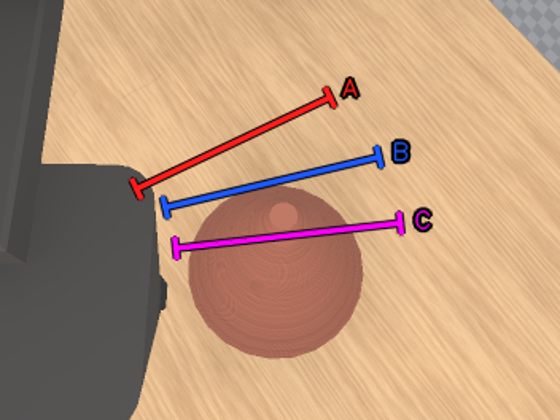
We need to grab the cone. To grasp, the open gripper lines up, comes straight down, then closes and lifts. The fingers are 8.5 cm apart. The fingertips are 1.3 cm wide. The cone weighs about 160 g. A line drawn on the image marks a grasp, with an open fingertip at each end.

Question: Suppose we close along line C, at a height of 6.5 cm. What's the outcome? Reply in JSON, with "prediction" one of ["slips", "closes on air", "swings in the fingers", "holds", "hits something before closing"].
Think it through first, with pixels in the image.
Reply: Open fingertips: (175, 248) and (400, 223)
Way in: clear.
The fingers overlap it by 2.3 cm from their tips.
Width at the pads: 2.7 cm
Once gripped, the pads press on it about 25° from head-on.
Weight: about 160 g
Center of mass: (277, 256), 0.1 cm horizontally from the middle of where it's gripped
The pads can hold that.
Answer: {"prediction": "holds"}
